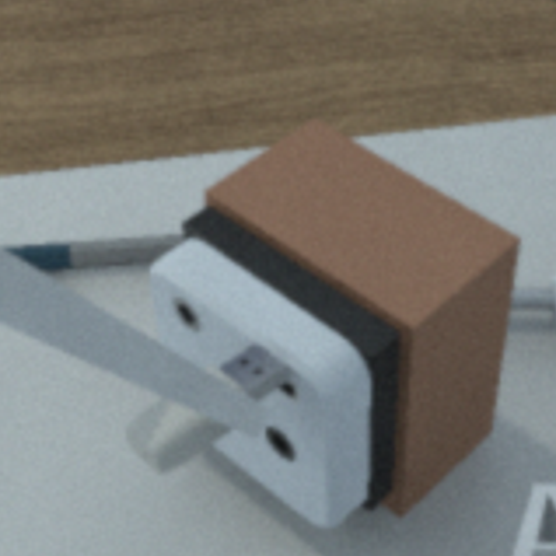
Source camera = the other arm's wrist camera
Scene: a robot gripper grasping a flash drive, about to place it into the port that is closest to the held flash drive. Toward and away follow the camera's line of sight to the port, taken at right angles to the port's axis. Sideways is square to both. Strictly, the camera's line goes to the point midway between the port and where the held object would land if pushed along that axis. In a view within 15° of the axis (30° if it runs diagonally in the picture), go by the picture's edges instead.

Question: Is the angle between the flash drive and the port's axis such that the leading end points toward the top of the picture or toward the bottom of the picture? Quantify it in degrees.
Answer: Down, 3.0 degrees

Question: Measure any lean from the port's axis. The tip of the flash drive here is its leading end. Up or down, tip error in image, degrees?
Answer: Down 3.0°

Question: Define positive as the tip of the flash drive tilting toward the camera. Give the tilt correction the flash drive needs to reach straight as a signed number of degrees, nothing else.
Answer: -6.0

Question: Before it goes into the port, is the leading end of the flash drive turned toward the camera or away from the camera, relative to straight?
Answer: toward

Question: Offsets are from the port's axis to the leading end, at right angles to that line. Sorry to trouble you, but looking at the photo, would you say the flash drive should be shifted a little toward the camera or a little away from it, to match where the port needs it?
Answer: away

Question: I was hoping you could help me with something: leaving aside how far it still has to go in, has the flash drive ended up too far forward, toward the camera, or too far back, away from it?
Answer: forward

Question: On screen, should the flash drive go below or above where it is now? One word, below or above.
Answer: below

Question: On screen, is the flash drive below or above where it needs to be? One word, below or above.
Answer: above

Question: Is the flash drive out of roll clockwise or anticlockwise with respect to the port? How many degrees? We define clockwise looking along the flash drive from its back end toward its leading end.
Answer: Unclear from this view: probably between 0.0 degrees and 31.0 degrees anticlockwise. A closer look or another angle would help.
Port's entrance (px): x=276, y=379
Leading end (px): x=273, y=360
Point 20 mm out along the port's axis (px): x=212, y=430
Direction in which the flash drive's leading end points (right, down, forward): [0.74, -0.53, 0.42]

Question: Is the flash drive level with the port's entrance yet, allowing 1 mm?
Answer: Yes
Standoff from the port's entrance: 0.9 mm
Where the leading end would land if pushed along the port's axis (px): x=276, y=358
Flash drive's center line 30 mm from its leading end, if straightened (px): x=173, y=438
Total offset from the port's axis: 7.9 mm
